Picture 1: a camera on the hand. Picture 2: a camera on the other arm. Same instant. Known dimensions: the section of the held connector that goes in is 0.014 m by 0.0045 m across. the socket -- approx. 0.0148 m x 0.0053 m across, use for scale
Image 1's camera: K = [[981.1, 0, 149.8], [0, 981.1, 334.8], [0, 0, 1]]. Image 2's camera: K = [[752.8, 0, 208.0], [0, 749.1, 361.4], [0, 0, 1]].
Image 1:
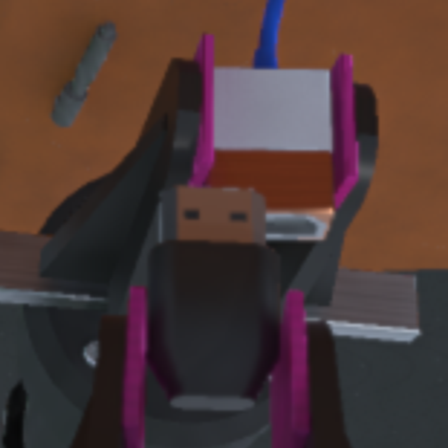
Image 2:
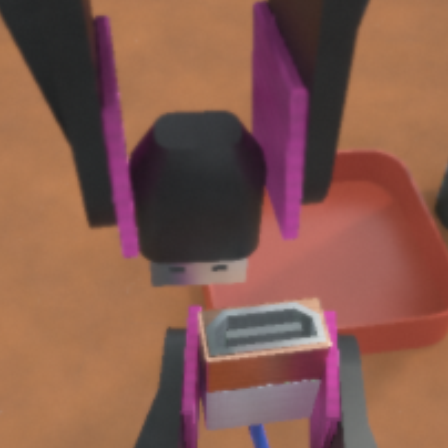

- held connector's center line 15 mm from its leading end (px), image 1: (212, 298)
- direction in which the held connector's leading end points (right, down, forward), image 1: [0.02, -0.94, 0.33]
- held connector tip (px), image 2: (197, 273)
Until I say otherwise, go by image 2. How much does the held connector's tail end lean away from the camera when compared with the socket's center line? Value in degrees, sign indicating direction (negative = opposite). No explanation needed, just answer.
-1.5
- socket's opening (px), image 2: (264, 327)
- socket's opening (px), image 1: (267, 225)
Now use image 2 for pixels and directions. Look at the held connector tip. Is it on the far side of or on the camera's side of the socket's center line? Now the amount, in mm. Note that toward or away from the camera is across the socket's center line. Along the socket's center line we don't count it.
9 mm to the far side
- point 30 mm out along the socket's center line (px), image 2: (282, 182)
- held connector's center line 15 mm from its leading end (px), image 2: (197, 208)
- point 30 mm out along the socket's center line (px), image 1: (269, 426)
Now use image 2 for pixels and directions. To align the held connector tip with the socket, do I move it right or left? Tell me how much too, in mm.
10 mm right
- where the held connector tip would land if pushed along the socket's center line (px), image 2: (197, 276)
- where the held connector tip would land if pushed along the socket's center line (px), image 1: (212, 188)
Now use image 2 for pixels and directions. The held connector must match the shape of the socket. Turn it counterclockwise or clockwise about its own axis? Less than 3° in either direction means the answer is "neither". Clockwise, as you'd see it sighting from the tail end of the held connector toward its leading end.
counterclockwise
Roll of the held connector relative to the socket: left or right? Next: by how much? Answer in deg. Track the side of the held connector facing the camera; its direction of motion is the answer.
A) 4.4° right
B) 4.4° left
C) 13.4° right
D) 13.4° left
B
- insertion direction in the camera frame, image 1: [0.03, -0.93, 0.36]
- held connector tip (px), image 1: (212, 194)
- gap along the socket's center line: 1 mm
